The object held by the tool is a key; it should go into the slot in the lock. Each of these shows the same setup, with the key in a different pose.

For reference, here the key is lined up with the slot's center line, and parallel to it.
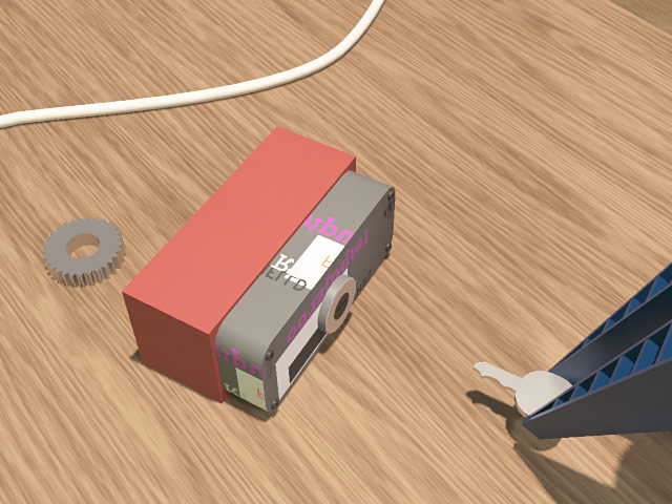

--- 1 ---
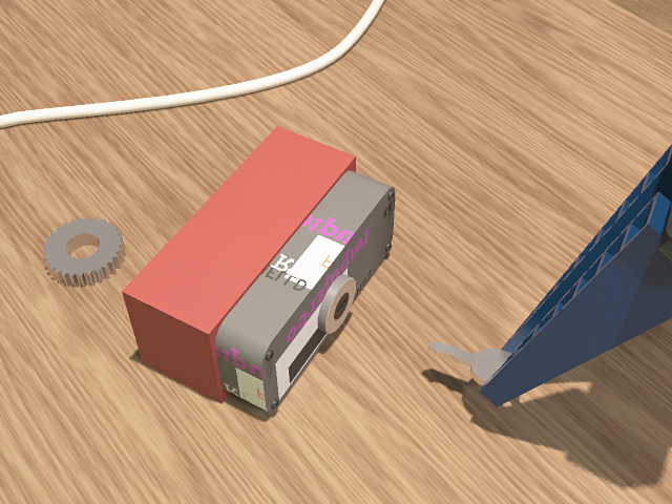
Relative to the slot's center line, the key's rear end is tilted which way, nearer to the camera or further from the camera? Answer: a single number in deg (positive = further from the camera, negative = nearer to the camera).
+2
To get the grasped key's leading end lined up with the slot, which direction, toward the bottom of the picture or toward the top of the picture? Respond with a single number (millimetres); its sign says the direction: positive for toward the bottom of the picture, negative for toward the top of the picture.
0.0
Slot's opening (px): (341, 306)
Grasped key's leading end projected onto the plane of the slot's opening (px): (341, 306)

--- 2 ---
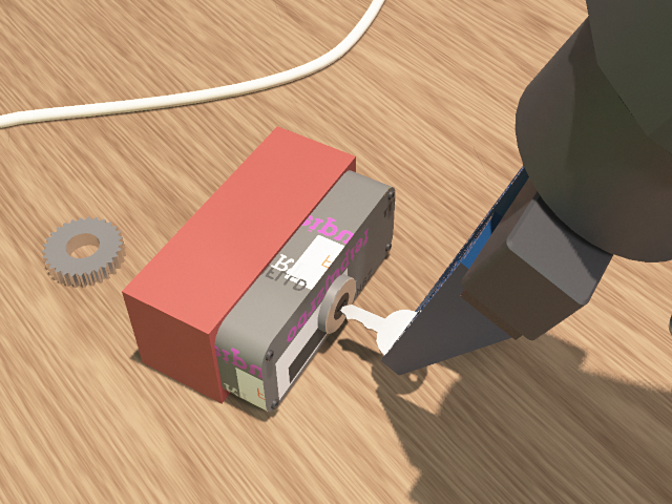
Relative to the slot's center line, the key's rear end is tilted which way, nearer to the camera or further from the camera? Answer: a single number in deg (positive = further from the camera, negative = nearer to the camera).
-3
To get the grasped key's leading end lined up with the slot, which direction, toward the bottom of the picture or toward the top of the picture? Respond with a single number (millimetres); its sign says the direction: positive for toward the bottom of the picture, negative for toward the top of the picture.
-1.3
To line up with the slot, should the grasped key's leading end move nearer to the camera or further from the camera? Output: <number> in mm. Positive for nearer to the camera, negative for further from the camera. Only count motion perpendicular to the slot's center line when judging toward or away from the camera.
-4.6
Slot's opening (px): (341, 306)
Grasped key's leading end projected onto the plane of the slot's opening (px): (337, 307)

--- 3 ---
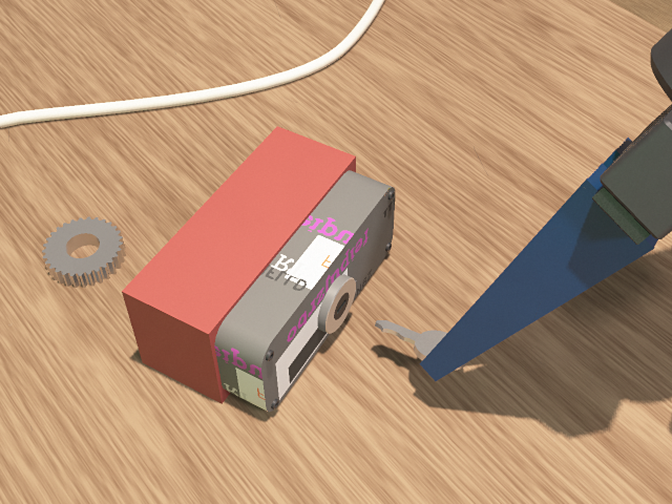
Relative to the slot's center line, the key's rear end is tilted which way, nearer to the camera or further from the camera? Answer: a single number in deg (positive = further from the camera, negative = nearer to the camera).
+1
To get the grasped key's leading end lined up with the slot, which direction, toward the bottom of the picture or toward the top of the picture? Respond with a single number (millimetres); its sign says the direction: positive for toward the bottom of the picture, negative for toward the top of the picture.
-0.4
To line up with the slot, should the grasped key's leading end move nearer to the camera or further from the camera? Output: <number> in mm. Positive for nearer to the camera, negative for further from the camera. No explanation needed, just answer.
+1.8
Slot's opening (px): (341, 306)
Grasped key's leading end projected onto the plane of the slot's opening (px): (342, 307)

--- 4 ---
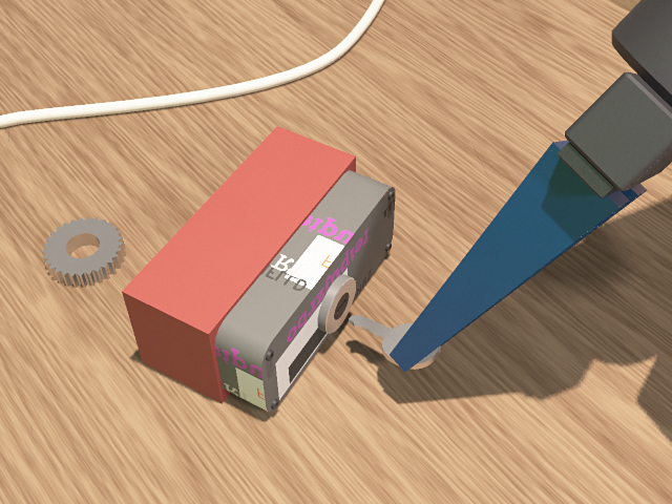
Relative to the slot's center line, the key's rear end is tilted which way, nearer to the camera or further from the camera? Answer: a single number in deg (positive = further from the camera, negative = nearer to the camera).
-9
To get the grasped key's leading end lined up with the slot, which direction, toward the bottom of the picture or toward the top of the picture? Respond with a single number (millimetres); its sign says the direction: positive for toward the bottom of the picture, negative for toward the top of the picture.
-3.5
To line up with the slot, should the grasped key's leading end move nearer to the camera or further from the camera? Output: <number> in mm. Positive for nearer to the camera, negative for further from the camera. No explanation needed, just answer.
+0.9
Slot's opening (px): (341, 306)
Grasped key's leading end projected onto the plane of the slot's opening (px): (338, 313)

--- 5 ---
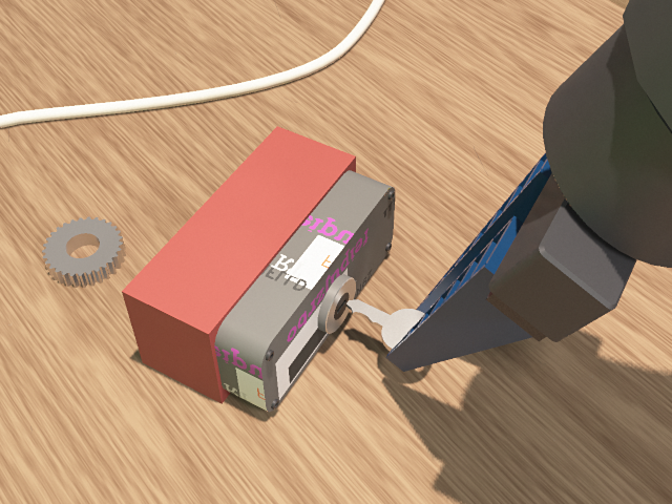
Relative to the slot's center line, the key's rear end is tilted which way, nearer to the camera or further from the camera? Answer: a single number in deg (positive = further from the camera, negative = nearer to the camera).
0
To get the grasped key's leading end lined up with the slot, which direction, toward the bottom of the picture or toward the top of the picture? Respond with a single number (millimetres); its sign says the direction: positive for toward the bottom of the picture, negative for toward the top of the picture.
+2.2
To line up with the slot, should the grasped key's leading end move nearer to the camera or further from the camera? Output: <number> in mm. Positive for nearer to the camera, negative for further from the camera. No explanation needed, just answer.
+1.3
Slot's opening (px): (341, 306)
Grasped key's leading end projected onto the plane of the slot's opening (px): (344, 302)

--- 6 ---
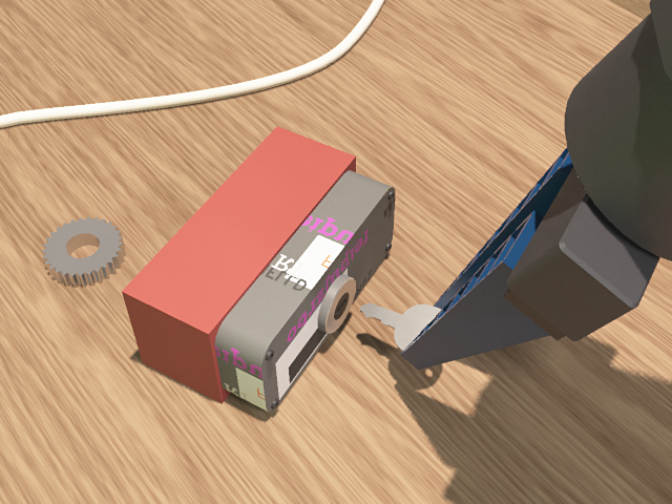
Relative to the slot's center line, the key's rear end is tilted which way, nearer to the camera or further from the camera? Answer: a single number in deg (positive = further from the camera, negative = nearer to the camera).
-11
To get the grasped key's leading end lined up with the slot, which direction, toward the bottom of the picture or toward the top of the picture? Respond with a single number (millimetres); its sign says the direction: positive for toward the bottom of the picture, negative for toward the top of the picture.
+2.6
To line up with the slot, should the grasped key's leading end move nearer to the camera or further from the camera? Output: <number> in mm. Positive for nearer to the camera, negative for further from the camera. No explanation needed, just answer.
+2.1
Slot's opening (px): (341, 306)
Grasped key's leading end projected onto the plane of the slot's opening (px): (345, 301)

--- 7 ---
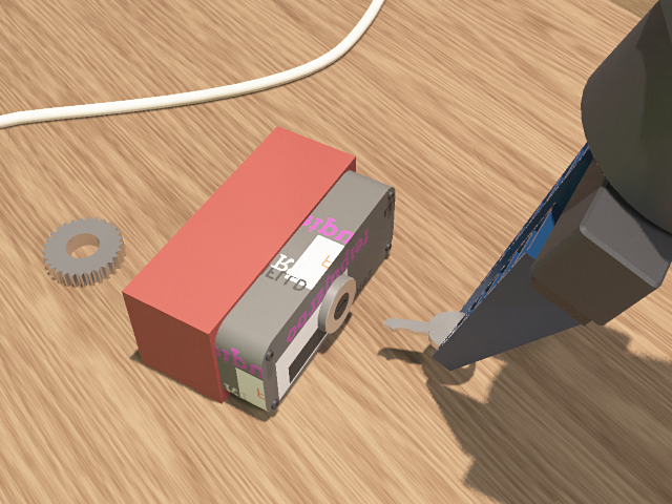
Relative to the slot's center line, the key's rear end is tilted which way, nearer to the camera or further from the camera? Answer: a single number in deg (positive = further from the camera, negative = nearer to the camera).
+10
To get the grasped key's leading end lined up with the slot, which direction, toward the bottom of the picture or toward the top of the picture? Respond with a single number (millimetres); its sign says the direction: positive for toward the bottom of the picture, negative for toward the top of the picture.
+0.4
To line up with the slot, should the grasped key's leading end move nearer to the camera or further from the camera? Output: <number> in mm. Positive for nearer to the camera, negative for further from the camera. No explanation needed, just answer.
-1.2
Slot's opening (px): (341, 306)
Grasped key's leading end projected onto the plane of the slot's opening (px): (341, 305)
